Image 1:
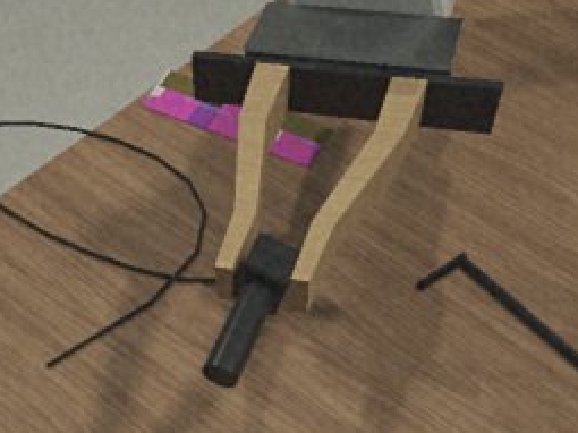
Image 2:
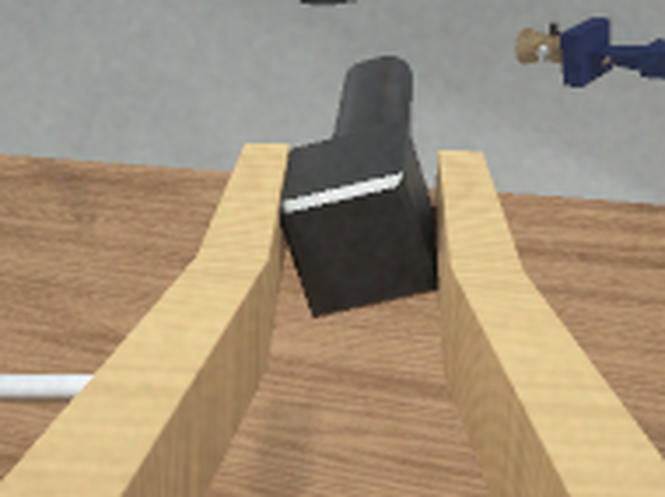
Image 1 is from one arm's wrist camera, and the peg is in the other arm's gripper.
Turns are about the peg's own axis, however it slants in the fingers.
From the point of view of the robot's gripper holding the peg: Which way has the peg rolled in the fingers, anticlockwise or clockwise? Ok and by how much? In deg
18° anticlockwise
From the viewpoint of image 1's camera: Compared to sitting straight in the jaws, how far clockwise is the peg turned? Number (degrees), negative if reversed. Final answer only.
18
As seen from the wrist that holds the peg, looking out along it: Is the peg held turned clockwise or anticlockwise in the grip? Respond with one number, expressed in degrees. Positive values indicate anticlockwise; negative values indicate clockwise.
18
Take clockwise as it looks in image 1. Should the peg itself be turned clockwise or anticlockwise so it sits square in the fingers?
Anticlockwise
